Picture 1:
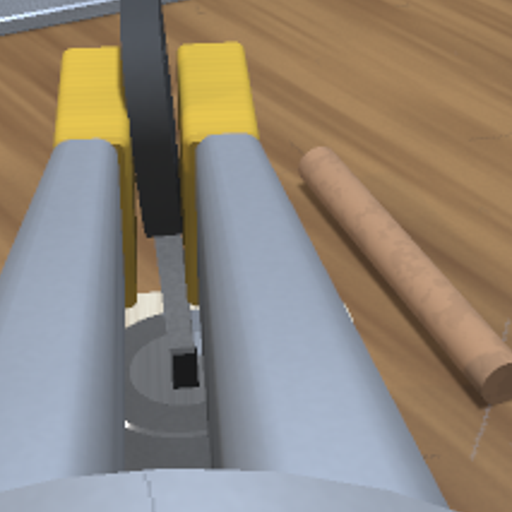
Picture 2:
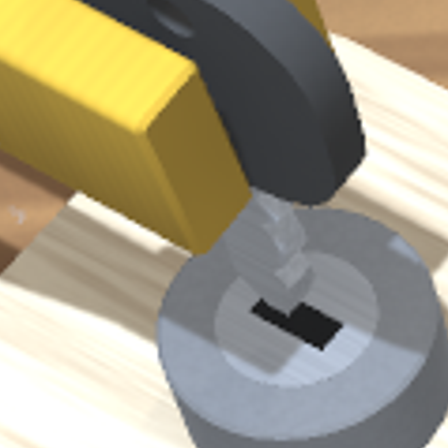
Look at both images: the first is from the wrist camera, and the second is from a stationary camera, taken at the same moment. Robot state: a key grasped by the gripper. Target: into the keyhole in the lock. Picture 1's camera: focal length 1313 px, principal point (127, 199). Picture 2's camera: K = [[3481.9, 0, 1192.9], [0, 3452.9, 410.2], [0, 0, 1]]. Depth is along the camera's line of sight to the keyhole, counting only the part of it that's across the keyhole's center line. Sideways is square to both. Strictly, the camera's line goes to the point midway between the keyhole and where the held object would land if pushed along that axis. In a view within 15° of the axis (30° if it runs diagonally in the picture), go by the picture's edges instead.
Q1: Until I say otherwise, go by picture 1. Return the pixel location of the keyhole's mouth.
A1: (184, 367)
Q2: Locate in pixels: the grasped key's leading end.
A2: (182, 348)
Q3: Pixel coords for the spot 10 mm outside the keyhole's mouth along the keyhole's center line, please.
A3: (176, 300)
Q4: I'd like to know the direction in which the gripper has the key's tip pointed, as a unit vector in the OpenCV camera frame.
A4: [0.12, 0.83, 0.54]
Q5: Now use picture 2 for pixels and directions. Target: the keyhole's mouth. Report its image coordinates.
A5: (296, 318)
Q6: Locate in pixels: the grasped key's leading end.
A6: (288, 297)
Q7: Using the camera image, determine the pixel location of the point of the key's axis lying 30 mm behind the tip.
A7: (213, 76)
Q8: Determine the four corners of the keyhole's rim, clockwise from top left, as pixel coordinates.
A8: (271, 285), (345, 324), (321, 351), (248, 312)
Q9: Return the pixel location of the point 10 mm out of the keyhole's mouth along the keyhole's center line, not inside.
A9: (273, 251)
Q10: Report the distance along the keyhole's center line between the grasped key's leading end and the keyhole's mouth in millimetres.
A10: 3.1 mm
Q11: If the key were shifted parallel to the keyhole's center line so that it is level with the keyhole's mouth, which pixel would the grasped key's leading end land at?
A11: (295, 317)
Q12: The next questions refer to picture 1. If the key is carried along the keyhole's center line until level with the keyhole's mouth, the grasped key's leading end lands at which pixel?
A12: (184, 368)
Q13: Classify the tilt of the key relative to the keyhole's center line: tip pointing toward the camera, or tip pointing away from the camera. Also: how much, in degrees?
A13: 0 degrees
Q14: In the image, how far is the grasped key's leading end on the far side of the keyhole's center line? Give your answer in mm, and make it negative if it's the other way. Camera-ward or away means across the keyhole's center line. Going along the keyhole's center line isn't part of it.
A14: -0.1
